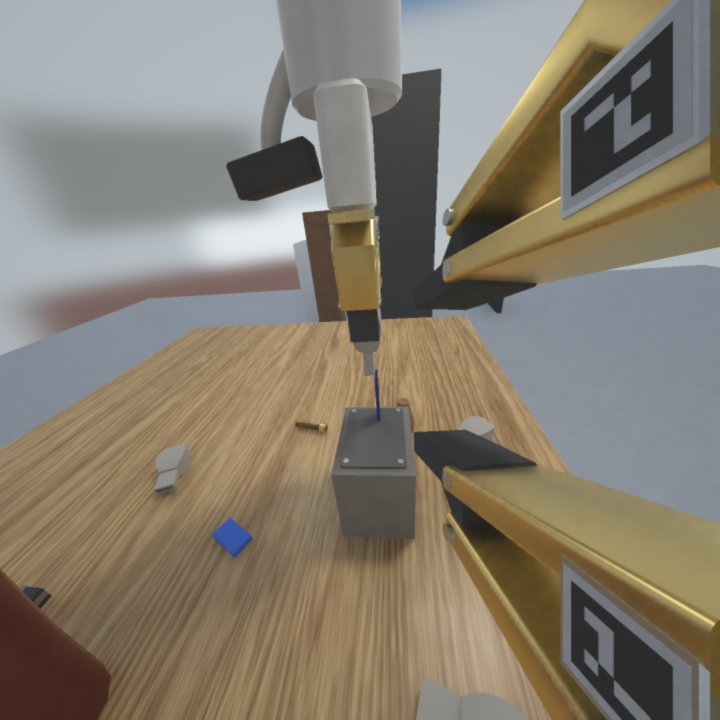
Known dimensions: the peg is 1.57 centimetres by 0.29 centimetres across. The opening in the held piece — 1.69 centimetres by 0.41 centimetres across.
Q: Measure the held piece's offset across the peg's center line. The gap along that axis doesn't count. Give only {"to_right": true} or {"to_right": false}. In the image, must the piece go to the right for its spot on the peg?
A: {"to_right": true}

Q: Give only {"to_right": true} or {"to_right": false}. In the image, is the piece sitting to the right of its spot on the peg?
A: {"to_right": false}

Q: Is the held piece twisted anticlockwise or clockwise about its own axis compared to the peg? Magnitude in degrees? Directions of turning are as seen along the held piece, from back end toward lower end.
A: Anticlockwise, 1°
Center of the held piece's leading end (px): [370, 369]
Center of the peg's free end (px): [376, 373]
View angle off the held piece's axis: 60°
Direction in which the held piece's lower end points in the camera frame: [0.08, 0.88, 0.47]
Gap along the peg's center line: 4.5 mm
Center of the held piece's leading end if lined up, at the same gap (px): [375, 369]
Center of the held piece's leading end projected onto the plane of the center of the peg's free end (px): [370, 373]
